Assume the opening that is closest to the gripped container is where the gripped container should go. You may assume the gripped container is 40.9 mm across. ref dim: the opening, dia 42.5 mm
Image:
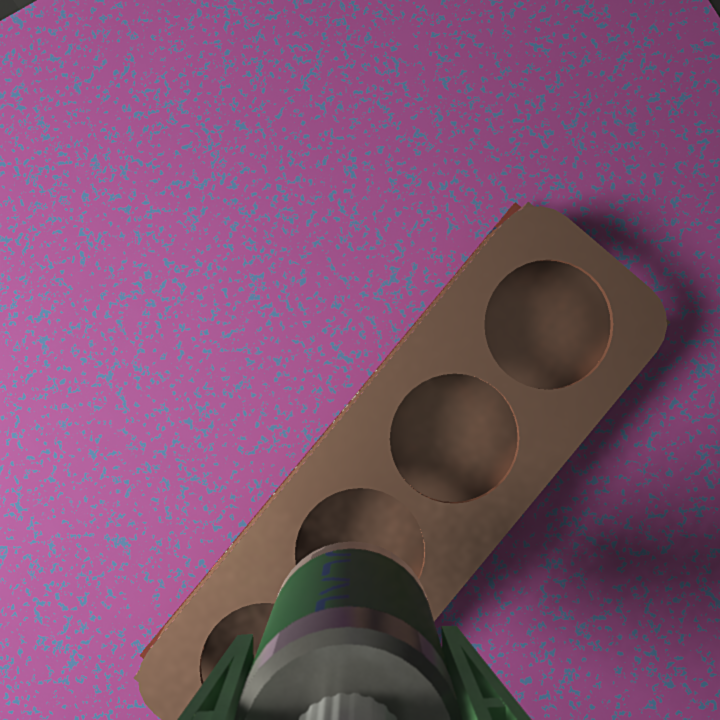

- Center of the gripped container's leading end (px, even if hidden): (352, 616)
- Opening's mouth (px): (360, 553)
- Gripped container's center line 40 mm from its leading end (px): (349, 709)
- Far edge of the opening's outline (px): (362, 617)
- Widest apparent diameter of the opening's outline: 130 px
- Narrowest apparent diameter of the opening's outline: 128 px
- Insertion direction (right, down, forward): [-0.03, -0.01, 1.00]
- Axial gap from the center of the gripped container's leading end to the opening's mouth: 33.8 mm
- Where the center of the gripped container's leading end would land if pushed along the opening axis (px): (351, 567)
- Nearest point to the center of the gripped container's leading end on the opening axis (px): (363, 598)
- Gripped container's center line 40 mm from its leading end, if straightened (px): (353, 715)
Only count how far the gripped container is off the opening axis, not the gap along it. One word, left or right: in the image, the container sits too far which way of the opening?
left
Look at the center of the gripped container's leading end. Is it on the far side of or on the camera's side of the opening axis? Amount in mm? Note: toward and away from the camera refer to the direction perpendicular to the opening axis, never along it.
Far side, 4.6 mm
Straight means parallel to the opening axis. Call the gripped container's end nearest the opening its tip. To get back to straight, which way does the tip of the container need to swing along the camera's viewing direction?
Toward the camera
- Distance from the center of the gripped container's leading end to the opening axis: 5.5 mm
